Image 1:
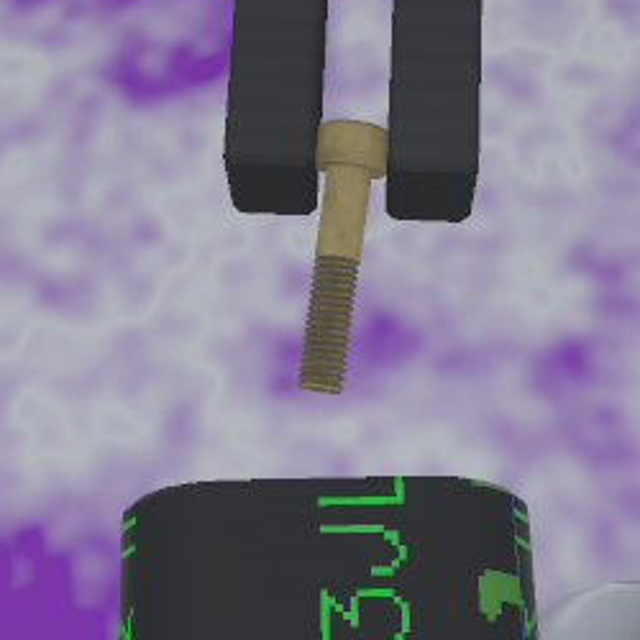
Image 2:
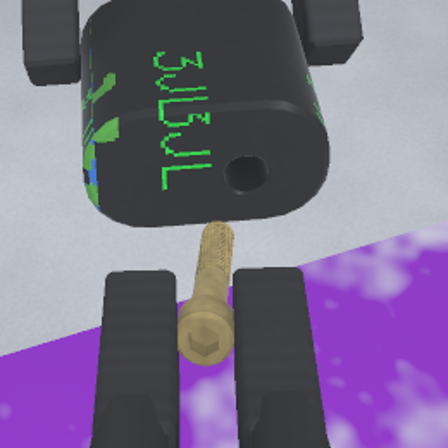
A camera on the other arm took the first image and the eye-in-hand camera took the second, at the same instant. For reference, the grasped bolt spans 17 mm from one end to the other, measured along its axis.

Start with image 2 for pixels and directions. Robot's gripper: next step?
Swing the grasped bolt's rear end 8 degrees right and 16 degrees away from the camera, pivoting on its leading end. Move the grasped bolt 4 mm right and 1 mm away from the camera. Then guide it straight in.
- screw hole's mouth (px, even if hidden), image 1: [262, 519]
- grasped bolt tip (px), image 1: [319, 390]
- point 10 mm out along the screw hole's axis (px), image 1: [260, 360]
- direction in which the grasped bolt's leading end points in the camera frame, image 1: [-0.14, 0.95, -0.28]
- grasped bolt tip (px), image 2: [218, 235]
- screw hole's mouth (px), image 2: [246, 175]
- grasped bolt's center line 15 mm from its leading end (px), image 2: [205, 328]
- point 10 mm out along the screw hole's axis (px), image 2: [260, 249]
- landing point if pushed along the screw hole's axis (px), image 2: [209, 177]
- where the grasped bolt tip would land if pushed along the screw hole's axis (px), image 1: [322, 517]

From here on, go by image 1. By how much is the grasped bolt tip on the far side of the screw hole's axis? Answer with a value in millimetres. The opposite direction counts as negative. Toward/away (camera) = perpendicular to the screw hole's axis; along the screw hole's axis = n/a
0
